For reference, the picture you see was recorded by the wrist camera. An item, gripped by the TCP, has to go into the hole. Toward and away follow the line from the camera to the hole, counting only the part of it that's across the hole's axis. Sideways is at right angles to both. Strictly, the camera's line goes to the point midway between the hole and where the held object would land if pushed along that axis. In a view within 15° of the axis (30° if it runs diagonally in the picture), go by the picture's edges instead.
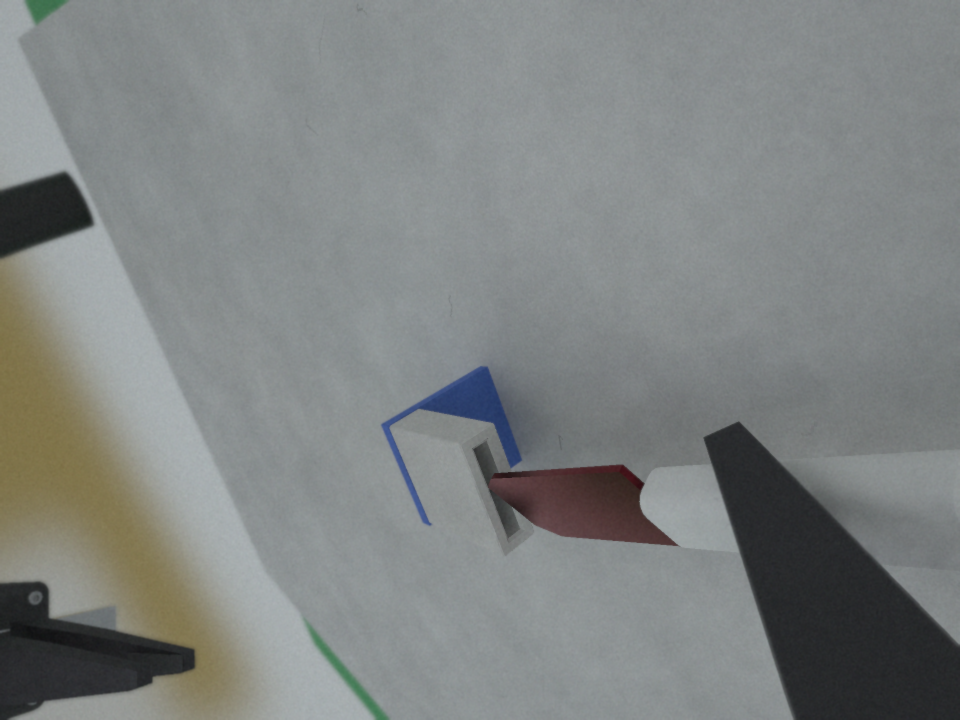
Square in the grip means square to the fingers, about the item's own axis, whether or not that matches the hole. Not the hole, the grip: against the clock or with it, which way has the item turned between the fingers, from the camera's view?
against
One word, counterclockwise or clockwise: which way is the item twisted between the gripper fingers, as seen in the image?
counterclockwise
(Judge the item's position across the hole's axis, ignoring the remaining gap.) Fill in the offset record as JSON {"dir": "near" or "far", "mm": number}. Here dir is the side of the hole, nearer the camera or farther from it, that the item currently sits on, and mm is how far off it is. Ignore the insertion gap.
{"dir": "far", "mm": 1.4}
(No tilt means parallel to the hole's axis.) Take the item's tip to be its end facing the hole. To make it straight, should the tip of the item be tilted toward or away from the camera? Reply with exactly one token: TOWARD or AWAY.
TOWARD
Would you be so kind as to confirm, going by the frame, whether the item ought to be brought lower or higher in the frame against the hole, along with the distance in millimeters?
Higher, 2.4 mm
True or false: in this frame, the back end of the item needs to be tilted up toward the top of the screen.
False
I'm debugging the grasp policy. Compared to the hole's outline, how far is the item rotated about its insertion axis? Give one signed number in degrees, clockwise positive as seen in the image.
-24°
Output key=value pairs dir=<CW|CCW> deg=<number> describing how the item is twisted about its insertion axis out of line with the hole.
dir=CCW deg=24
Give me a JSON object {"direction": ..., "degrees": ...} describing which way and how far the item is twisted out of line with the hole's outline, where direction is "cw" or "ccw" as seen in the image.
{"direction": "ccw", "degrees": 24}
